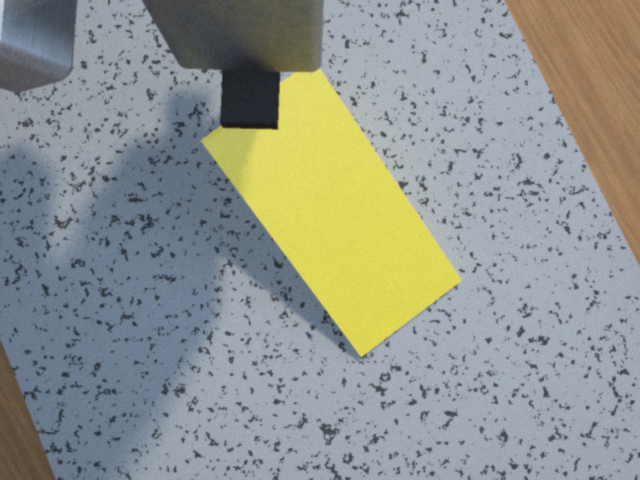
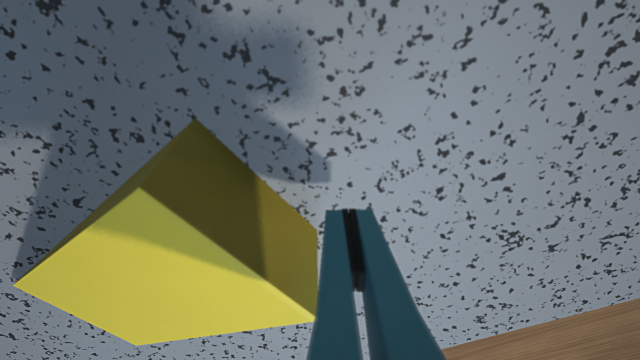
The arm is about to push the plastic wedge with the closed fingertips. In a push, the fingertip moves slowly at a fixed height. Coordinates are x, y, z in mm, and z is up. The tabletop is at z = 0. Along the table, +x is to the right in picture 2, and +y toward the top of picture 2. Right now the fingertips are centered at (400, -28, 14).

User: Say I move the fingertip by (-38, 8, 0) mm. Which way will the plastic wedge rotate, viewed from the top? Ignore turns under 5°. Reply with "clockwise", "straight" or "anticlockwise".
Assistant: anticlockwise

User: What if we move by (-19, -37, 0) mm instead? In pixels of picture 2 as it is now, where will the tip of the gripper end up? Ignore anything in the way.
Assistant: (288, 298)

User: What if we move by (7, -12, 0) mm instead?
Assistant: (367, 245)

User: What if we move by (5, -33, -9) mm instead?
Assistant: (355, 271)

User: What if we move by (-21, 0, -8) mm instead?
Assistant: (278, 200)

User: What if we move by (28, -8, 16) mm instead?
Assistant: (458, 282)

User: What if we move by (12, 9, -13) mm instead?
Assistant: (386, 167)

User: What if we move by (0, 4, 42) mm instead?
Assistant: (369, 354)
